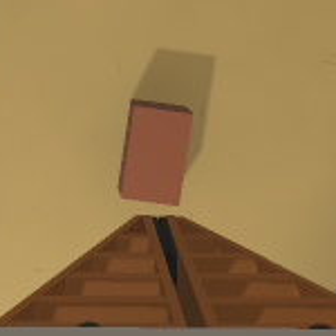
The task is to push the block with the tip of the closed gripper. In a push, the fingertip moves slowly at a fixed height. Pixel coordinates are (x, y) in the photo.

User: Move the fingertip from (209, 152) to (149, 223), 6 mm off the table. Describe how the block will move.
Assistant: It slides, and turns clockwise by about 25° (seen from above).
